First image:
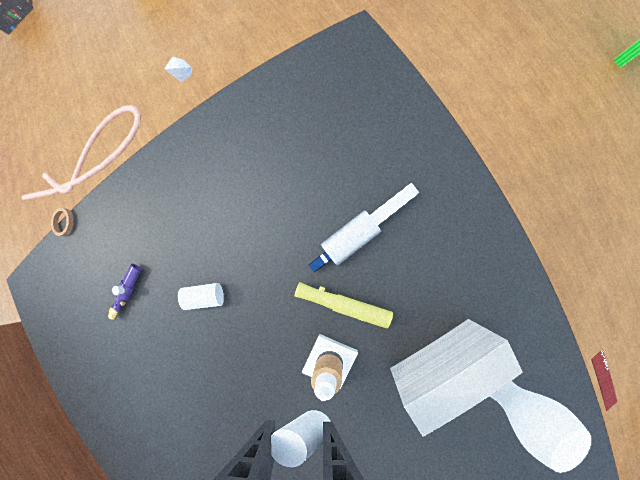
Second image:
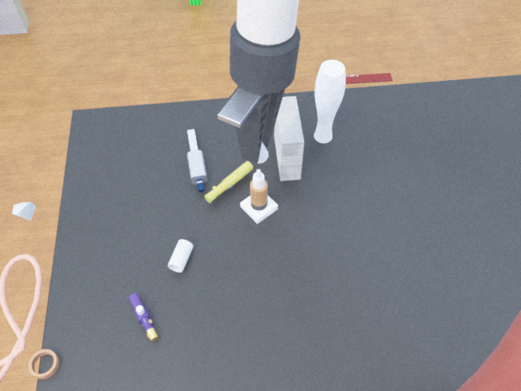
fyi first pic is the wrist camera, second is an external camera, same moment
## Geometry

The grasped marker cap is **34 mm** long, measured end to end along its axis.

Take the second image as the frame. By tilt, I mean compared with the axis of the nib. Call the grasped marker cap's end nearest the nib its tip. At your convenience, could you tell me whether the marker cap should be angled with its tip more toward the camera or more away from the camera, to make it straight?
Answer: Toward
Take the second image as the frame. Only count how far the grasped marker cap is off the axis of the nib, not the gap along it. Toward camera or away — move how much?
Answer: 3.2 mm away from the camera.
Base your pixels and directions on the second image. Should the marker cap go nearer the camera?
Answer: No
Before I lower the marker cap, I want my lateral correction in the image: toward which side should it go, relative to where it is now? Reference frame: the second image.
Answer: The left.
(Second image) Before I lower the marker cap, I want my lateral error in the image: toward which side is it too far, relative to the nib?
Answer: The right.
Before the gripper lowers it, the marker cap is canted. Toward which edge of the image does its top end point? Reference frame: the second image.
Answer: Left
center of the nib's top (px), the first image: (323, 397)
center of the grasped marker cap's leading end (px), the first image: (315, 426)
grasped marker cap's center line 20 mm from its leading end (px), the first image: (300, 438)
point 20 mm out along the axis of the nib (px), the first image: (320, 411)
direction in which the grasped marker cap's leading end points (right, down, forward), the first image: [0.35, 0.18, 0.92]
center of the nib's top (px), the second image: (258, 170)
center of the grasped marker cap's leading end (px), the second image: (260, 155)
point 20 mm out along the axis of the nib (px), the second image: (258, 160)
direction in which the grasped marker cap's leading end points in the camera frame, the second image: [0.26, 0.38, 0.89]
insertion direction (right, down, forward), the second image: [0.01, 0.56, 0.83]
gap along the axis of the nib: 31.7 mm
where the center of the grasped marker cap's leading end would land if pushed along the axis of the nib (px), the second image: (260, 172)
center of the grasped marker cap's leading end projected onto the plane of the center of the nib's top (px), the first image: (320, 402)
